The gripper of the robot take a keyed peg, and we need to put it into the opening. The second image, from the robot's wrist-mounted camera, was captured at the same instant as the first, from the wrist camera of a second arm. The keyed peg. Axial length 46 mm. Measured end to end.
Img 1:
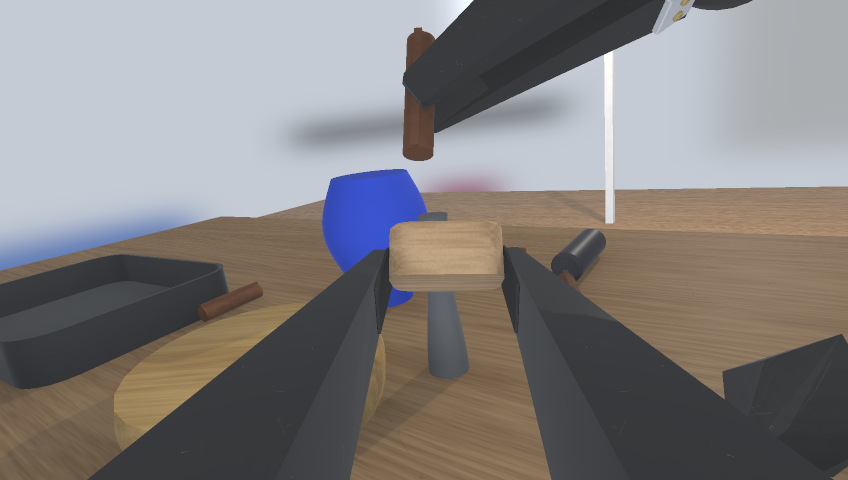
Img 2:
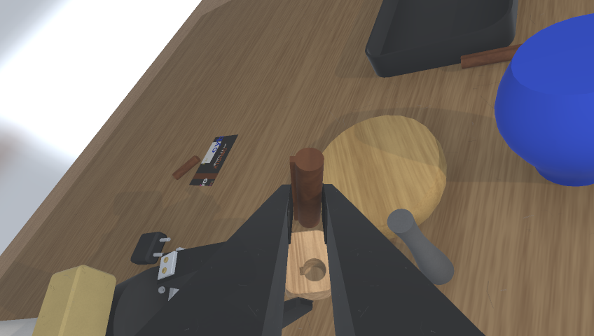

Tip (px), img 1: x=418, y=154
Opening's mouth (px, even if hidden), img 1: x=463, y=236
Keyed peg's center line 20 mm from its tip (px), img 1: x=419, y=103
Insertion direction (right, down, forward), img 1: [0.00, 0.96, -0.28]
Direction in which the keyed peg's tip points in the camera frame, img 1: [-0.02, 0.96, -0.28]
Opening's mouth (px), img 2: x=314, y=269
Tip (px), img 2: x=309, y=218
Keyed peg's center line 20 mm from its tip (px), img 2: x=309, y=196
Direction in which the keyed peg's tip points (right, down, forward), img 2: [0.03, 0.59, 0.81]
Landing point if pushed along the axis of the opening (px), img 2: x=308, y=243
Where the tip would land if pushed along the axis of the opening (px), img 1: x=417, y=236
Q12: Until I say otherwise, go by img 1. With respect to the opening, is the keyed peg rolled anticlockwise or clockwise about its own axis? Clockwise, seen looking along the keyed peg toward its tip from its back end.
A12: Clockwise
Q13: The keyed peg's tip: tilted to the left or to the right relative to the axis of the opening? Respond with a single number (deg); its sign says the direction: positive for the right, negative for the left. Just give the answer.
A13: -1
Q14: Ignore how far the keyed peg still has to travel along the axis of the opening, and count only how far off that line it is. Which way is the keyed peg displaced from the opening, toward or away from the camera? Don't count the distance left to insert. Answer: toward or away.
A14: toward
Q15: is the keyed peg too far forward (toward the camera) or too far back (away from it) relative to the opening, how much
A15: too far forward, 1.0 mm
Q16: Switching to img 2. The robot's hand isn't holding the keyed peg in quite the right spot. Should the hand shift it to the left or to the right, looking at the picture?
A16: It should shift it to the right.
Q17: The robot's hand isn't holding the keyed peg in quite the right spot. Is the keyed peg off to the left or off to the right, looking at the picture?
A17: It's off to the left.
